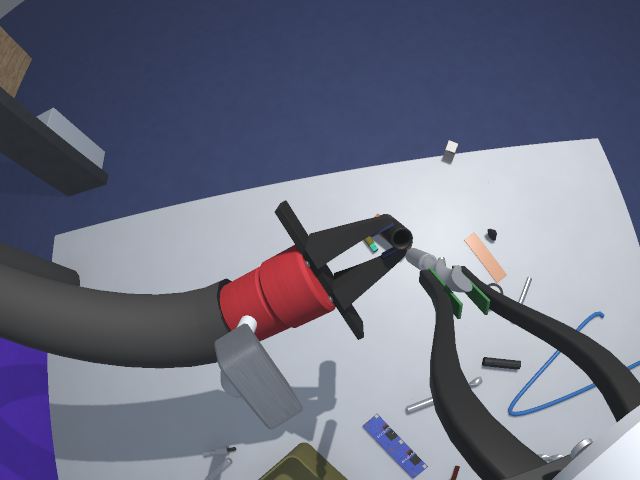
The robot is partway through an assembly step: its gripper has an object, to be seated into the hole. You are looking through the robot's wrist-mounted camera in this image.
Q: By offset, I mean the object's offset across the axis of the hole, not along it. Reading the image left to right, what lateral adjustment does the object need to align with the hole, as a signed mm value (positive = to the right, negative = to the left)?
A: -5.0 mm

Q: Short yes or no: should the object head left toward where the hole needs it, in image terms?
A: Yes

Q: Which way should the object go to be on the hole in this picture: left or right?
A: left

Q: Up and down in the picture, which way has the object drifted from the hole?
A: Down

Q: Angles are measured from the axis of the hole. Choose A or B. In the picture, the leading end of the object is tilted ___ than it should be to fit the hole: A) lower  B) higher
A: A

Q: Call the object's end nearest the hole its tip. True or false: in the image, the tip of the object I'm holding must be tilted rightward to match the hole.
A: False
